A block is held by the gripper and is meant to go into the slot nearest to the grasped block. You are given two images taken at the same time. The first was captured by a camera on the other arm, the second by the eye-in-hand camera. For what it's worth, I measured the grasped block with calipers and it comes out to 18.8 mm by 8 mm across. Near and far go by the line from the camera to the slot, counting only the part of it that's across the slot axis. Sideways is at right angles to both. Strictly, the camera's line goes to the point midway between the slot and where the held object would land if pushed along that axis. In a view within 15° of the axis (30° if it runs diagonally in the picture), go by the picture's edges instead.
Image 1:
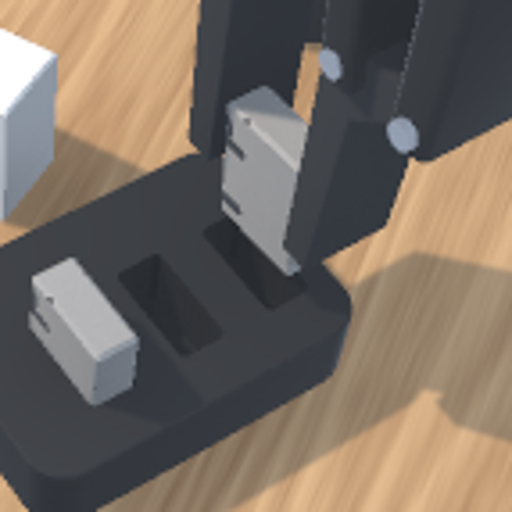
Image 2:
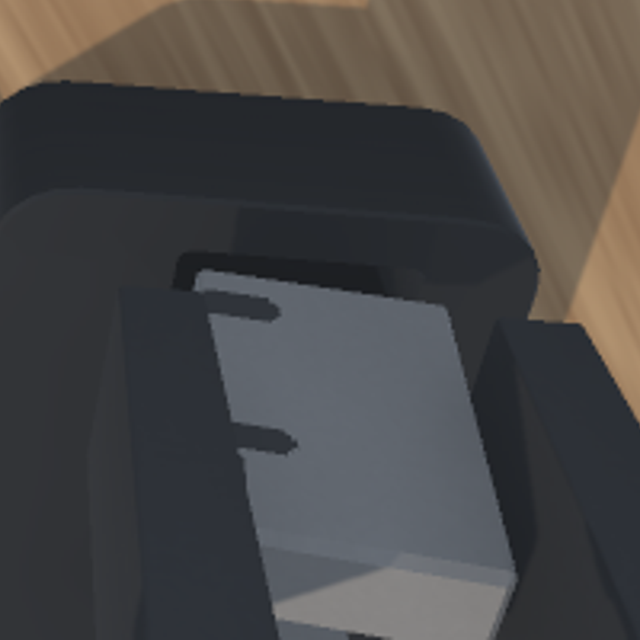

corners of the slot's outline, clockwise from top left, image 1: (199, 231), (241, 209), (311, 289), (268, 312)
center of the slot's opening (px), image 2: (291, 301)
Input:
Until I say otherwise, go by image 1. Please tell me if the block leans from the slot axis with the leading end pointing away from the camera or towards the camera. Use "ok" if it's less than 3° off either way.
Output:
towards
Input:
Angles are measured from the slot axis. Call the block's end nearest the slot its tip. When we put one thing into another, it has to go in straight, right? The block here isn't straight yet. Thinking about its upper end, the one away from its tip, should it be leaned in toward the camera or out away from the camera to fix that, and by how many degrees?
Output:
In toward the camera, 4 degrees.
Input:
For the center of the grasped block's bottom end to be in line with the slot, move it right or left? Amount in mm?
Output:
left, 2 mm
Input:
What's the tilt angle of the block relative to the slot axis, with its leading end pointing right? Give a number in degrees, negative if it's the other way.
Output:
+4
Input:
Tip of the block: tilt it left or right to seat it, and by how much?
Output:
Left by 4°
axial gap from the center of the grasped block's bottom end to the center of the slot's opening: 5 mm
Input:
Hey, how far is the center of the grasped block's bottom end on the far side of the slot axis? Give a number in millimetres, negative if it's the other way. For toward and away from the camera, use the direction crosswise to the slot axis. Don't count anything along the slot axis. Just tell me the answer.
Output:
+2
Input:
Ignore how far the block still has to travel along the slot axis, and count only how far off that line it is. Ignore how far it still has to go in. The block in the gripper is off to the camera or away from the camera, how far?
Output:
Away from the camera, 2 mm.
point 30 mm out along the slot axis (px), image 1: (278, 144)
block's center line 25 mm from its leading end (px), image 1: (282, 126)
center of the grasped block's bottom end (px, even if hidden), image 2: (311, 319)
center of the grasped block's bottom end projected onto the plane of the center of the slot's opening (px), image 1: (268, 252)
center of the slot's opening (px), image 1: (254, 259)
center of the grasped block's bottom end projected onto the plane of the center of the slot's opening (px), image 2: (297, 274)
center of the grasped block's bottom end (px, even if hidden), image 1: (272, 233)
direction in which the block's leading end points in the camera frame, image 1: [0.05, 0.67, 0.74]
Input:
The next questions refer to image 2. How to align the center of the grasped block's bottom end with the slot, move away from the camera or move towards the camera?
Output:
away
